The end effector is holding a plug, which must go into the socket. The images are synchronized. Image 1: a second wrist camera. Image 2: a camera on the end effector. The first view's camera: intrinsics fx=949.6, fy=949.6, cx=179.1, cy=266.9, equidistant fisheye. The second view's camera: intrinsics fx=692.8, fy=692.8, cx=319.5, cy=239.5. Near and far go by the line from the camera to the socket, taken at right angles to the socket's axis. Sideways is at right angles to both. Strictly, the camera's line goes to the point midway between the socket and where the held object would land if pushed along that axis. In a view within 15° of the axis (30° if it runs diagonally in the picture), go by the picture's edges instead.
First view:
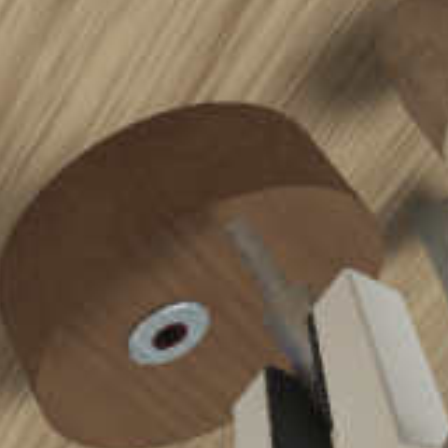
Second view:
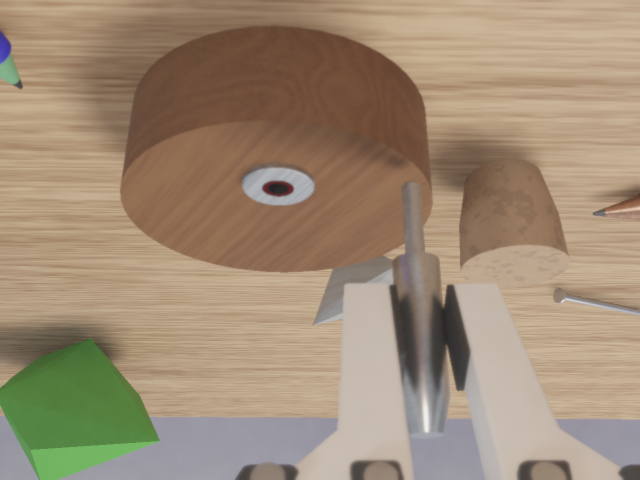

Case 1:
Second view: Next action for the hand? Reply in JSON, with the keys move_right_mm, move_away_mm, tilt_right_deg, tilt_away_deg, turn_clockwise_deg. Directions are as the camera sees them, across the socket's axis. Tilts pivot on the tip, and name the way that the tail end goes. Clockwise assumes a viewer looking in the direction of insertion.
{"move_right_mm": -28.7, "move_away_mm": 5.0, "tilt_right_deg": 0, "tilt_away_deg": 0, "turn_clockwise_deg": 0}

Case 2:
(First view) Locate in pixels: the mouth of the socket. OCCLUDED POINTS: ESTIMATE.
(170, 336)

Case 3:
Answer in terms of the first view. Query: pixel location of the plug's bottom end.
(234, 224)

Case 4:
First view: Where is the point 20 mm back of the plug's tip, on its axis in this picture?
(296, 315)

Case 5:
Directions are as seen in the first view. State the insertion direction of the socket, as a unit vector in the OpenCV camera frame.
[-0.42, -0.70, 0.58]

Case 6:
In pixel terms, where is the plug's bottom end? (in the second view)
(410, 184)

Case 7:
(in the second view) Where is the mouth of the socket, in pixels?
(278, 188)

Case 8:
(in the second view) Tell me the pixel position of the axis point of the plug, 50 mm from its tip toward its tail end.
(426, 423)

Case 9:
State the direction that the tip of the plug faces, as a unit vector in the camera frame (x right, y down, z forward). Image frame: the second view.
[0.00, -0.90, 0.44]

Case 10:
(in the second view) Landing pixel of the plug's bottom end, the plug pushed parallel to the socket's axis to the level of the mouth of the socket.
(410, 174)

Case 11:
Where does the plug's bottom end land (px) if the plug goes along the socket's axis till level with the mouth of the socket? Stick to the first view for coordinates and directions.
(227, 214)
